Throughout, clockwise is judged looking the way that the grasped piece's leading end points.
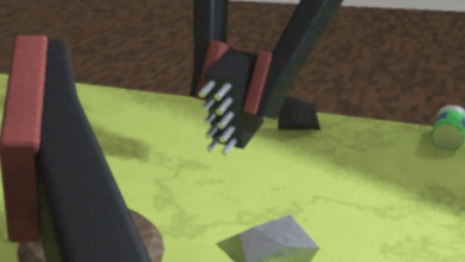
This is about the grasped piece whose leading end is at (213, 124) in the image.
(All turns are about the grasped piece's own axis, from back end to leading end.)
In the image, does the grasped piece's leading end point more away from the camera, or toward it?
toward

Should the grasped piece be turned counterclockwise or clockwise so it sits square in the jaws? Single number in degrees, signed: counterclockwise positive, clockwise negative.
+6

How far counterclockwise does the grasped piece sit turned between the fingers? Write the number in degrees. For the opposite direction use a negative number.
-6
